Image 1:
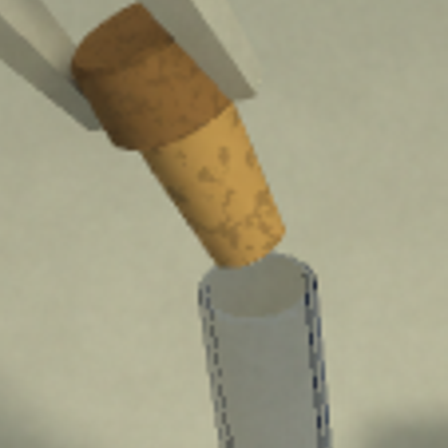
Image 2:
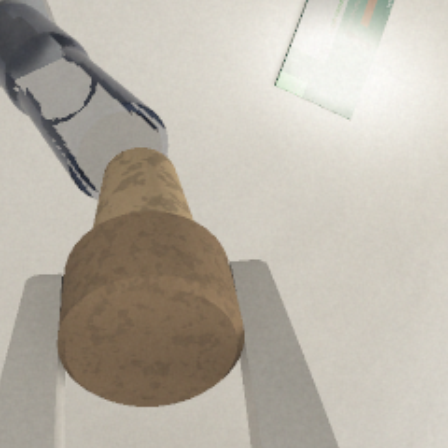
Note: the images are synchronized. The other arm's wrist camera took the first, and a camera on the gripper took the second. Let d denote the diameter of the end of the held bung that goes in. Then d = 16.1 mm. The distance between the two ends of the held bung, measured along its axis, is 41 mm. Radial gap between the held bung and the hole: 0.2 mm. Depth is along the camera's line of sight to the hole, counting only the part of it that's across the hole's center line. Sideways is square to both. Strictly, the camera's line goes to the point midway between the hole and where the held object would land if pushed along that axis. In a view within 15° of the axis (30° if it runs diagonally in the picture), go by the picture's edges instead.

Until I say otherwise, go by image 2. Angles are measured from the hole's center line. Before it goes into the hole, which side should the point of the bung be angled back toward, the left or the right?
It should be angled back toward the left.
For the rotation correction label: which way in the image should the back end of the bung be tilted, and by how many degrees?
Right, 18°
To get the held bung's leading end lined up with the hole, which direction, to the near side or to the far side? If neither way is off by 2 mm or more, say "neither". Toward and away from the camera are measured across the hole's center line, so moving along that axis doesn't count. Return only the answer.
neither
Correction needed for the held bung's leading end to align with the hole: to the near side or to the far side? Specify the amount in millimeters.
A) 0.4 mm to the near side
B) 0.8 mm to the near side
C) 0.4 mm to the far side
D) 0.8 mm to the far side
B
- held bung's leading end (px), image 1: (249, 243)
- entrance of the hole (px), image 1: (256, 286)
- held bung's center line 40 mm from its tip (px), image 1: (135, 32)
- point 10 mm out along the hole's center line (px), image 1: (251, 236)
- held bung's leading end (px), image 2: (140, 180)
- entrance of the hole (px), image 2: (120, 154)
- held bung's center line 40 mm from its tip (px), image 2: (151, 349)
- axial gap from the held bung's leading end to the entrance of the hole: 9.3 mm
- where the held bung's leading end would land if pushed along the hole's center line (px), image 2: (120, 158)
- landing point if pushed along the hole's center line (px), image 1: (254, 289)
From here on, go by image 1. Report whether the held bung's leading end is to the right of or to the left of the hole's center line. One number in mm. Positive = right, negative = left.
-0.4
